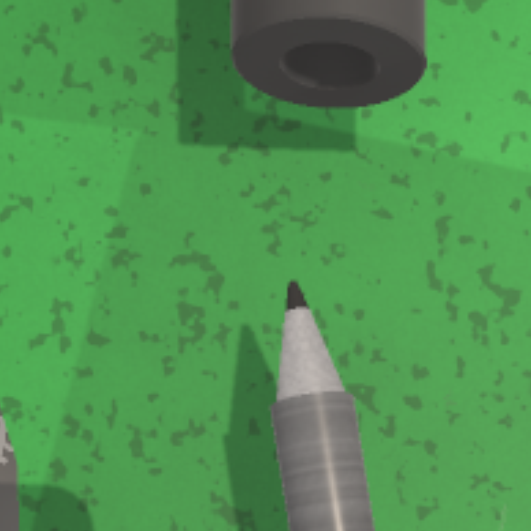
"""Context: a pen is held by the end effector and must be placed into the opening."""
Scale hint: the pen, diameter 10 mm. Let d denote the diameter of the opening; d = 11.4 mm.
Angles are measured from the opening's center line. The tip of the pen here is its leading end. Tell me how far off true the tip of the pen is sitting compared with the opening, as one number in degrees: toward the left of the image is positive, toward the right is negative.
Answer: 8°
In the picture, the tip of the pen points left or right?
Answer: left
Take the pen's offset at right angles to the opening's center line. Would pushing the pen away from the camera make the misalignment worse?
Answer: Yes
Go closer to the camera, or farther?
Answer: Closer.
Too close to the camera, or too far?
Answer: Too far.
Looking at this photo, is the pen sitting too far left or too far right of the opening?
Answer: It's sitting too far left.
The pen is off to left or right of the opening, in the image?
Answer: Left
